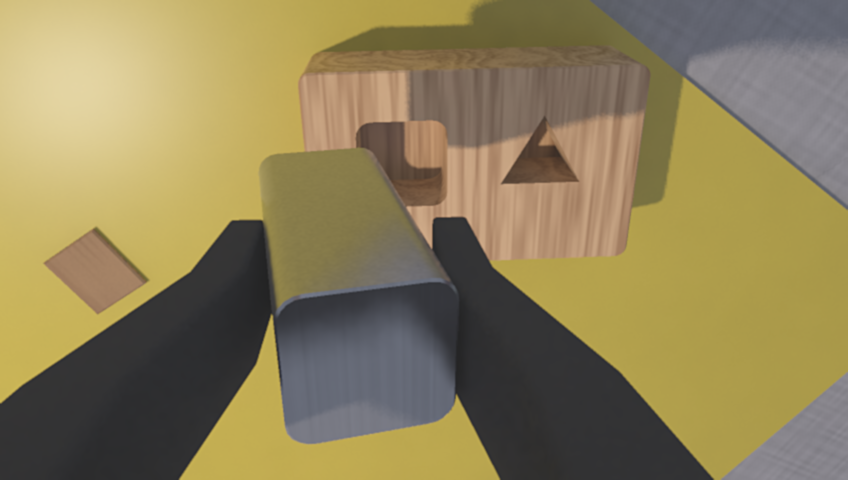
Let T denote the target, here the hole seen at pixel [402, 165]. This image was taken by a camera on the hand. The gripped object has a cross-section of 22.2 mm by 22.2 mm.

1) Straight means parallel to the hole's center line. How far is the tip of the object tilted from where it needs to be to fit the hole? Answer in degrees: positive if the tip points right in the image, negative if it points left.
-11.8°

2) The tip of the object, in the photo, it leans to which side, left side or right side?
left

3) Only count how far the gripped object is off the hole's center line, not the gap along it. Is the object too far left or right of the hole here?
left

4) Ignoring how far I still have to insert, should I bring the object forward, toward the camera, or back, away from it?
I should bring it back.

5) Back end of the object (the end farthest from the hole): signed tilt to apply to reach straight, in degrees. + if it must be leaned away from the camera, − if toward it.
1.9°
